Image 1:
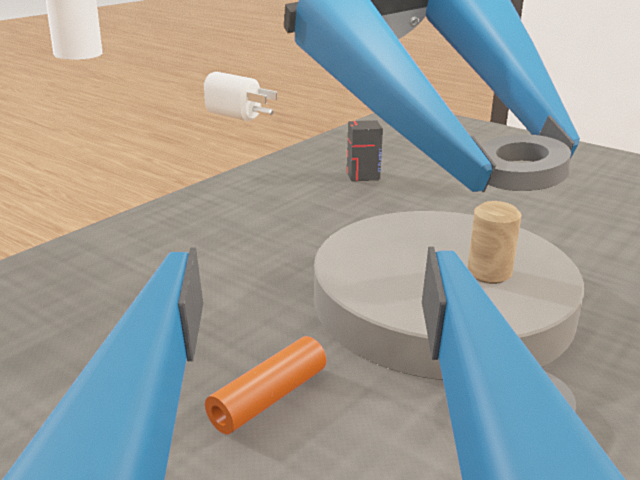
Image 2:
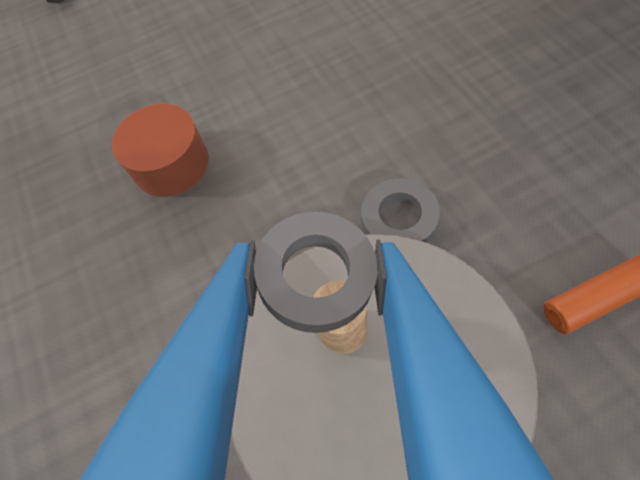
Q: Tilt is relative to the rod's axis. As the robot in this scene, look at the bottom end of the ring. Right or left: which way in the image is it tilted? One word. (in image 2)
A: left
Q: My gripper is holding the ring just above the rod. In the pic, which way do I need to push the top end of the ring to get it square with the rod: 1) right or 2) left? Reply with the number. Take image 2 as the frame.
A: 2
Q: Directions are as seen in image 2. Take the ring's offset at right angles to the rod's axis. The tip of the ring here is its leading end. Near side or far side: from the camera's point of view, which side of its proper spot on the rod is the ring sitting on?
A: Far side
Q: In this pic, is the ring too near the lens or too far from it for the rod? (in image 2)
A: Too far
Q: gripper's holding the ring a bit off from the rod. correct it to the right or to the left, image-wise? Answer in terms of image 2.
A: to the right
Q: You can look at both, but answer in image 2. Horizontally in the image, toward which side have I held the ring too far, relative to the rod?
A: The left.
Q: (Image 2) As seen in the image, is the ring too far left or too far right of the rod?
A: Too far left
